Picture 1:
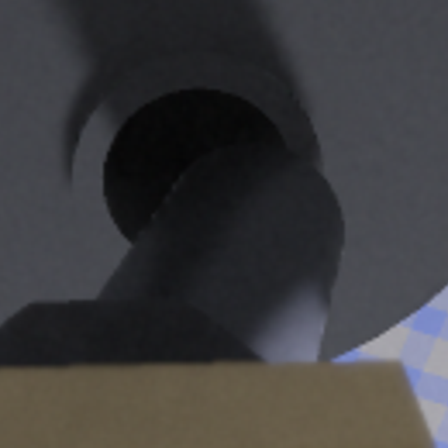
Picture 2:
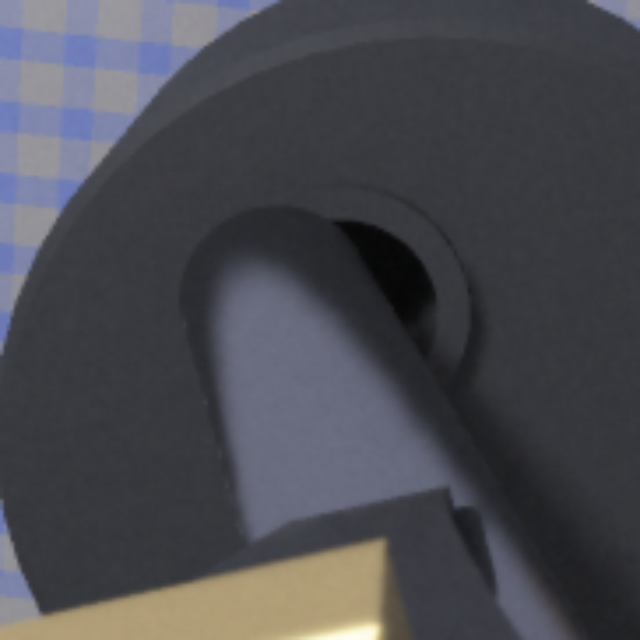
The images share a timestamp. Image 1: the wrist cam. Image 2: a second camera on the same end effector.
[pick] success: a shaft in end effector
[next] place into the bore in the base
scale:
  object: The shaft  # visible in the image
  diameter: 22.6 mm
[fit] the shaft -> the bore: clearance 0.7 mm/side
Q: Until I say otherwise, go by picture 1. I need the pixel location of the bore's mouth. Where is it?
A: (197, 179)
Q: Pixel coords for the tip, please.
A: (252, 231)
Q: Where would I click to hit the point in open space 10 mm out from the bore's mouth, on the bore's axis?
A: (202, 207)
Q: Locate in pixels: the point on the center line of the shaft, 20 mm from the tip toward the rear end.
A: (232, 276)
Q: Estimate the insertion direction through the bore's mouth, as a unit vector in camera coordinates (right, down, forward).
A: [0.01, -0.30, 0.95]
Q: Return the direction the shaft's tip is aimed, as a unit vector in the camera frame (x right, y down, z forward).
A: [0.22, -0.20, 0.96]
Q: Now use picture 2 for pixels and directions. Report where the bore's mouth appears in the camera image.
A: (340, 314)
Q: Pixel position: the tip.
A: (274, 296)
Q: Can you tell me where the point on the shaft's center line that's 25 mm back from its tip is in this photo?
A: (307, 374)
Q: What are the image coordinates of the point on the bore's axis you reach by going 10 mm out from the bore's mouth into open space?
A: (336, 339)
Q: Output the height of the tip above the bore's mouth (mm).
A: 5
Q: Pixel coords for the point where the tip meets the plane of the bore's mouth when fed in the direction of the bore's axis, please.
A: (277, 285)
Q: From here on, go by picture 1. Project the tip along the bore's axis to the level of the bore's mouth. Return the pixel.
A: (249, 218)
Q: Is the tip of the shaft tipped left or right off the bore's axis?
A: Right
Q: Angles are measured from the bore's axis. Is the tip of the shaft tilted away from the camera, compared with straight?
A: Yes
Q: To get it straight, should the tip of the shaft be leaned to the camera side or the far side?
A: Lean it 8° to the camera side.
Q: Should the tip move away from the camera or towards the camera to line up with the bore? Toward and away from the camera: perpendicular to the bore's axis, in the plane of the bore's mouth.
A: Towards
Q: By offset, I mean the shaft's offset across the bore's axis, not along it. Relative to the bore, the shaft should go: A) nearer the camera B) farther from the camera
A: A
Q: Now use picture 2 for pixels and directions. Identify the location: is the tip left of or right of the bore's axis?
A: Left
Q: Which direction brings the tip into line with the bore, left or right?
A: Right
